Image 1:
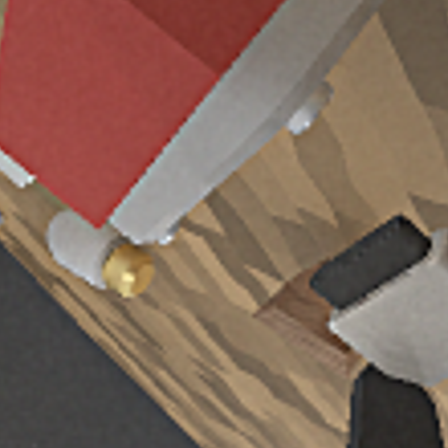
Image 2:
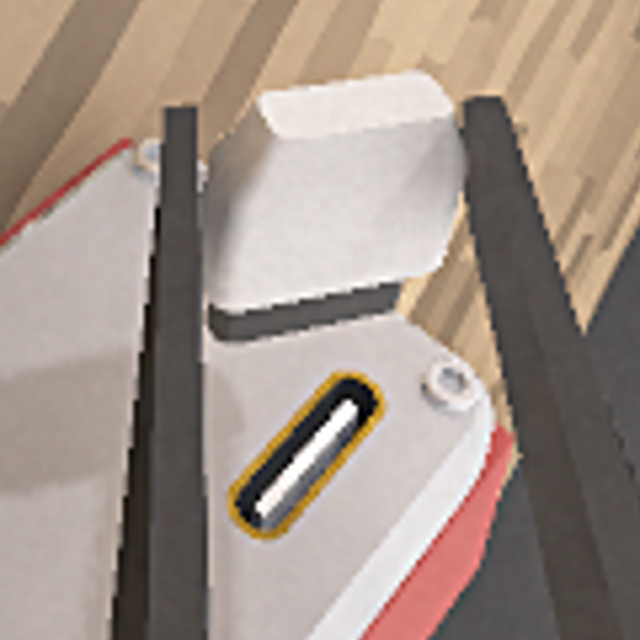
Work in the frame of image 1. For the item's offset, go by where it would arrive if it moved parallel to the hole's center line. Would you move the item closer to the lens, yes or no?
No

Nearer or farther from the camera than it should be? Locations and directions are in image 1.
nearer

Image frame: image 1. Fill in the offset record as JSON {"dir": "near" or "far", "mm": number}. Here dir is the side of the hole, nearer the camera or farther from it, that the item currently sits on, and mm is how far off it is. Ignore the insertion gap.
{"dir": "near", "mm": 2.4}

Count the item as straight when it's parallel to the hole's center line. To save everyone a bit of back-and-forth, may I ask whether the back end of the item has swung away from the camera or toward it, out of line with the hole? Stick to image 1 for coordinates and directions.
Away

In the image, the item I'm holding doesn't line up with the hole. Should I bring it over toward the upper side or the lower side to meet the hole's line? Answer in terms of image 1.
lower

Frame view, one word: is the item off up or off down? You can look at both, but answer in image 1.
up
